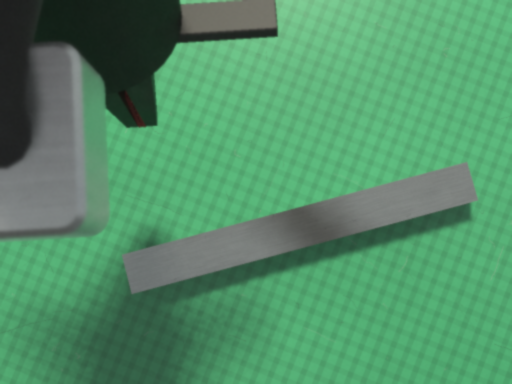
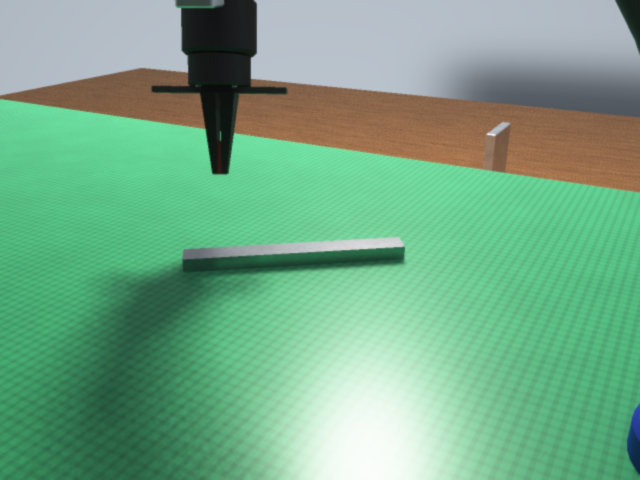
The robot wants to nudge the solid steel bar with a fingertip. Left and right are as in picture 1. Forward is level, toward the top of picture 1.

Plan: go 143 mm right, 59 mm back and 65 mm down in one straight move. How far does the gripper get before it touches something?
About 129 mm
